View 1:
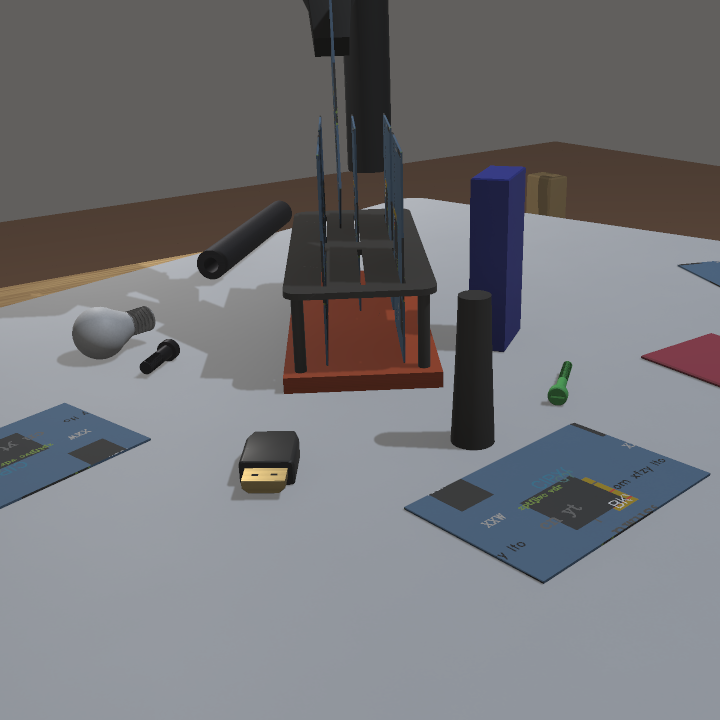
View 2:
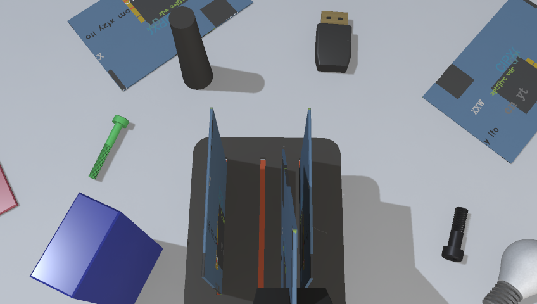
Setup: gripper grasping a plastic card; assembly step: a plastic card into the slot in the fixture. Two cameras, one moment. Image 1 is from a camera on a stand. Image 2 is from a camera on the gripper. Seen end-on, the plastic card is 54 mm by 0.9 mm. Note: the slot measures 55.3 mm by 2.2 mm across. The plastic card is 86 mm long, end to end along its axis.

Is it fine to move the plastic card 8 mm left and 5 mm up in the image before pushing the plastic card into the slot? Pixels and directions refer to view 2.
No. Tilt the plastic card's back end 30.0° up in the image, pivoting on its tip. Then make that move, and guide it straight in.

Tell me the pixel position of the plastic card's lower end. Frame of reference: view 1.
[340, 210]

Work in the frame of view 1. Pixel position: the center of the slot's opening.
[361, 266]

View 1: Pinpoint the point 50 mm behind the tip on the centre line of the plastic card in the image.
[334, 97]

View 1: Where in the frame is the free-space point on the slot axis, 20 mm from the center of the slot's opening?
[359, 219]

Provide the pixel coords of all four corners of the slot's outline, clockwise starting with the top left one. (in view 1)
[356, 249], [361, 249], [366, 284], [360, 284]

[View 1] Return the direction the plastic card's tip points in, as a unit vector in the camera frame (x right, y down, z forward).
[0.05, 0.99, -0.15]

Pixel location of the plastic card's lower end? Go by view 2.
[282, 224]

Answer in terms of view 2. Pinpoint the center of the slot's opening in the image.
[261, 223]

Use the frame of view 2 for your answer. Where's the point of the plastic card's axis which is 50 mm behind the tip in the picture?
[287, 283]

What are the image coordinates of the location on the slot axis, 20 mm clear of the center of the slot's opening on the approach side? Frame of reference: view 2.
[260, 211]

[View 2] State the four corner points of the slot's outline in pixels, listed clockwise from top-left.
[260, 157], [265, 157], [263, 294], [257, 294]

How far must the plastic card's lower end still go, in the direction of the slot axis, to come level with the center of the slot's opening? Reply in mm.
23 mm

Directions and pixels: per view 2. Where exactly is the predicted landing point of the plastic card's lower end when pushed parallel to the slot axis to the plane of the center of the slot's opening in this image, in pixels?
[281, 236]

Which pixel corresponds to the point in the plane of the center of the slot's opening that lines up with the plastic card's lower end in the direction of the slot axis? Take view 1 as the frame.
[342, 263]
